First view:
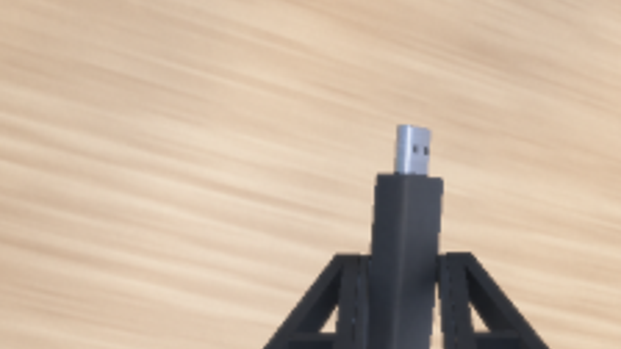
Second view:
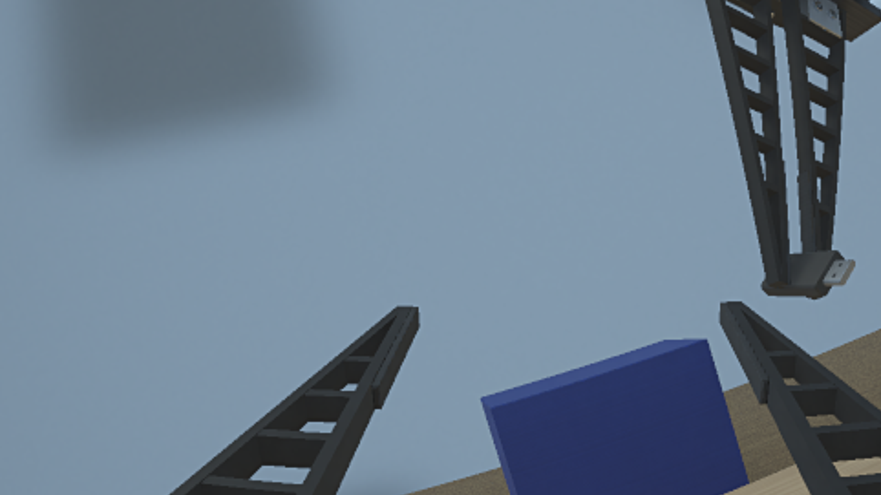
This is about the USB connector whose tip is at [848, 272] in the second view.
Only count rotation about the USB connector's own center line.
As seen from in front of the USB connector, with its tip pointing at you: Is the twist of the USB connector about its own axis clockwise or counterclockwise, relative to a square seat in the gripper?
clockwise
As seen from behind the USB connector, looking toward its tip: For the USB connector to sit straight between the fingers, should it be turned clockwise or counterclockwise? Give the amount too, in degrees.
clockwise, 26 deg
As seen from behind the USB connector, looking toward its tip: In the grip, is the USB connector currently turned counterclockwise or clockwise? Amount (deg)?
counterclockwise, 26 deg
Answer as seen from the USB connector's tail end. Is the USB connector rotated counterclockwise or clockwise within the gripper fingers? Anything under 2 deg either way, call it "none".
counterclockwise
